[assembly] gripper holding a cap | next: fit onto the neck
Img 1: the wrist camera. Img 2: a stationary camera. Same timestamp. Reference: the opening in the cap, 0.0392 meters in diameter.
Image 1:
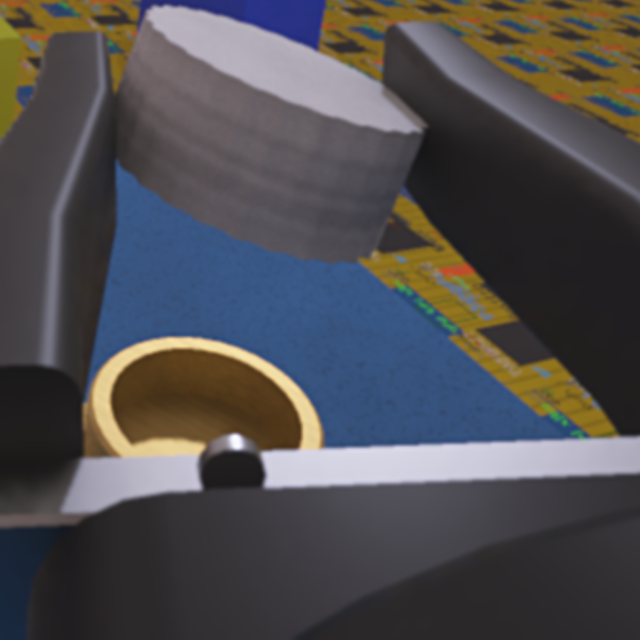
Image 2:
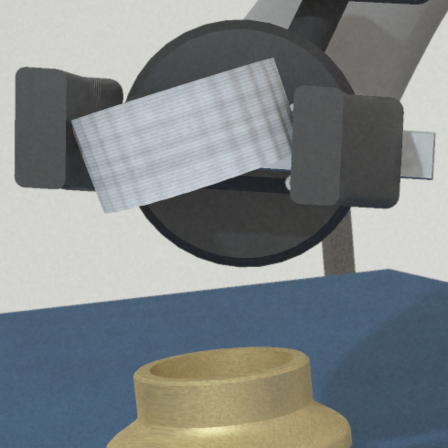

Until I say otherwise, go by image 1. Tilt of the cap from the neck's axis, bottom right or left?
left
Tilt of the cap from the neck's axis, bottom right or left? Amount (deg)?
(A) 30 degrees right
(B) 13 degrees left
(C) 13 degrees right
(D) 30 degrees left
B
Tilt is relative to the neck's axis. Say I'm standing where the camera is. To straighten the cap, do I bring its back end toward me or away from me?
Toward
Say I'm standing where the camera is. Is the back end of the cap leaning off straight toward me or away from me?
Away
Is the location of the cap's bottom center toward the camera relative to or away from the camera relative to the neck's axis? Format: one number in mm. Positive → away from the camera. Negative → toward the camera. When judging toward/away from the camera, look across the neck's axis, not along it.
0.1
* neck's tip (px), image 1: (205, 409)
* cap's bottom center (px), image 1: (236, 180)
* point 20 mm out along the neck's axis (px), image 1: (221, 296)
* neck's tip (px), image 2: (222, 363)
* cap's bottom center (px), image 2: (205, 179)
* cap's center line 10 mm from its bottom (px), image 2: (188, 133)
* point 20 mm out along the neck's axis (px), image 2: (213, 271)
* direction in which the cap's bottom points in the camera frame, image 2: [0.29, 0.92, 0.25]
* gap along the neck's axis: 39.4 mm
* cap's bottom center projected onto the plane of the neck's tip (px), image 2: (223, 363)
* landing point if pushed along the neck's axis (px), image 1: (203, 408)
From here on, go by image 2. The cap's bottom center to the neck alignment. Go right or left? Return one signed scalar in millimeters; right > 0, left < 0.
-0.2
